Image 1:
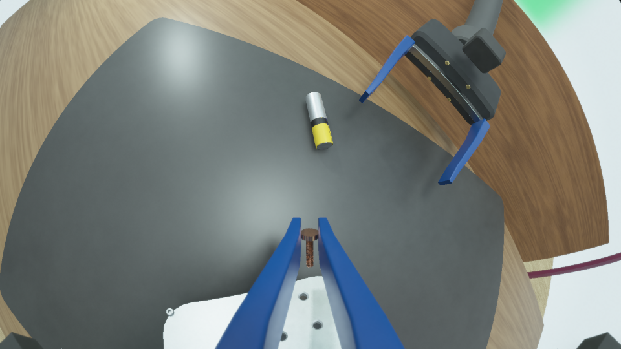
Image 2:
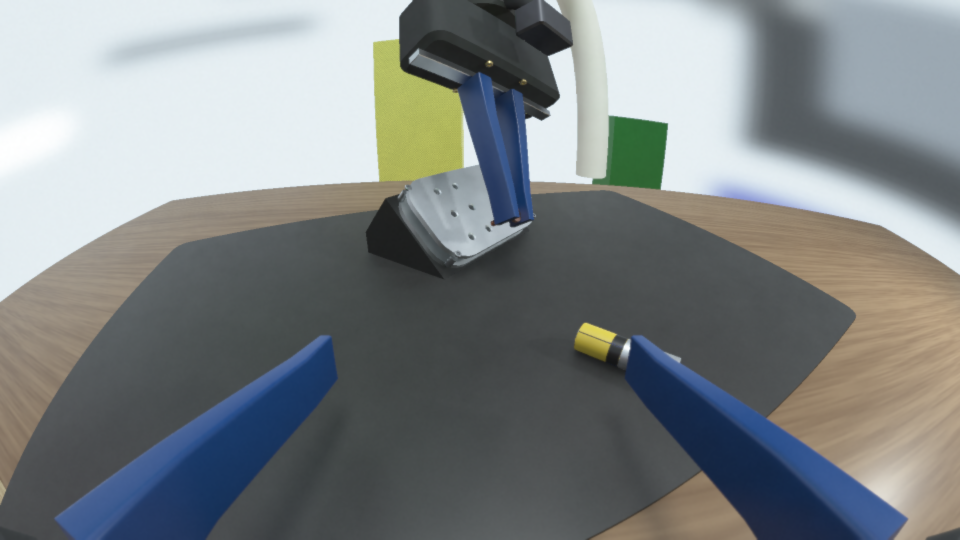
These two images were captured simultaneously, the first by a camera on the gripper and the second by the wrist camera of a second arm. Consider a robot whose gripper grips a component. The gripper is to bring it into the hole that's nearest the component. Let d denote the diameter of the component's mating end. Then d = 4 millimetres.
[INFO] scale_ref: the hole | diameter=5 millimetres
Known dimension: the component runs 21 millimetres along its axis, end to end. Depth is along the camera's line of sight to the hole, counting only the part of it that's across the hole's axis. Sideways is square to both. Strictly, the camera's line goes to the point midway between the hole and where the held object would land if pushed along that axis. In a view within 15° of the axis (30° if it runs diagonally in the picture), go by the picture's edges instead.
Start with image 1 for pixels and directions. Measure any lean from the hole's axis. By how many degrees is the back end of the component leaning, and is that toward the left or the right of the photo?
5°, toward the left.

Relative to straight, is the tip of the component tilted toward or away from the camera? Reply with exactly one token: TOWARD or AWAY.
TOWARD

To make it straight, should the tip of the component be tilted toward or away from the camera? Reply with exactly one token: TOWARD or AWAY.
AWAY

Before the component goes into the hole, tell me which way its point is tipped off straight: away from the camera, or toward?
Toward

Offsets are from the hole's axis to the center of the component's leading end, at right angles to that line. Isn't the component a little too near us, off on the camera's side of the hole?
No

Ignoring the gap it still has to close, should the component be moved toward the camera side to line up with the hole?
Yes

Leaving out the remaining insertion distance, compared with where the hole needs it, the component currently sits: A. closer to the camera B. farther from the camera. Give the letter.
B

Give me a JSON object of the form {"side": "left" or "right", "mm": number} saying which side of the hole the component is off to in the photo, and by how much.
{"side": "right", "mm": 1.9}
